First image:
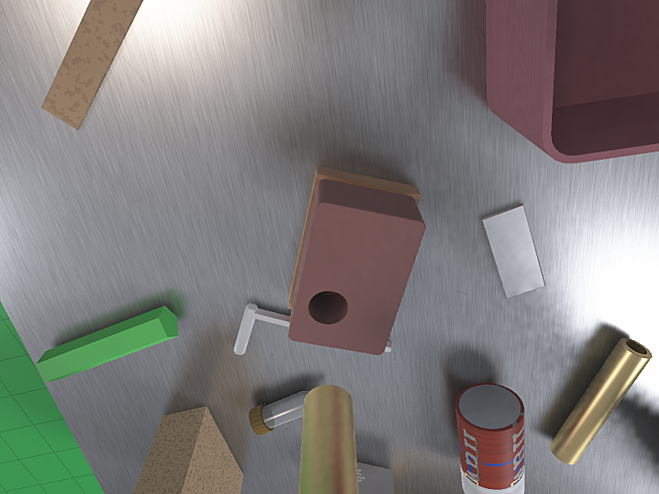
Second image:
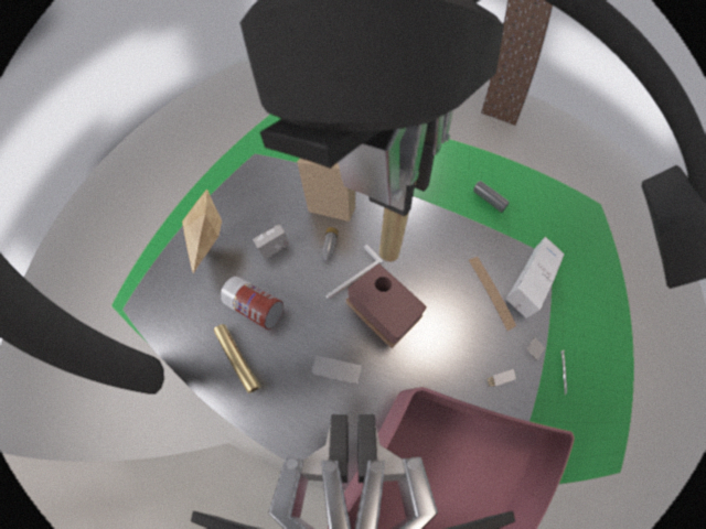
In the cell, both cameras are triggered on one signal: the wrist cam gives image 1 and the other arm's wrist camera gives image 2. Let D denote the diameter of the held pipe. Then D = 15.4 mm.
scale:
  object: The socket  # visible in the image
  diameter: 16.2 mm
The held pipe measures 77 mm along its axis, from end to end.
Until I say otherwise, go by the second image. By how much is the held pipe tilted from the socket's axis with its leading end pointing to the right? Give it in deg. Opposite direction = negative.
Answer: 0
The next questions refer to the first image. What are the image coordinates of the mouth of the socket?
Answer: (328, 307)
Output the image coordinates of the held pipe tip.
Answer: (328, 403)
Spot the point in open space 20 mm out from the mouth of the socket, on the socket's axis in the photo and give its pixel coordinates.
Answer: (328, 338)
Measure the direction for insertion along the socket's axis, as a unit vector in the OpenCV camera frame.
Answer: [0.00, -0.46, 0.89]
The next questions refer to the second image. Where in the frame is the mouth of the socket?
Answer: (383, 284)
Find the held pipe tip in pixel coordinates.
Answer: (389, 253)
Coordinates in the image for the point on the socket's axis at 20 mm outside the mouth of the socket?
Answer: (385, 274)
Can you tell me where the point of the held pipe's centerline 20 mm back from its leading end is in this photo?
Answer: (392, 236)
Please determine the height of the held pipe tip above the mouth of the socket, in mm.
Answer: 53
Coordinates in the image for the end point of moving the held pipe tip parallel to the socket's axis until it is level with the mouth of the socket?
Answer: (383, 284)
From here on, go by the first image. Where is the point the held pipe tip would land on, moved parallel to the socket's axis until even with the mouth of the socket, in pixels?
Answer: (328, 307)
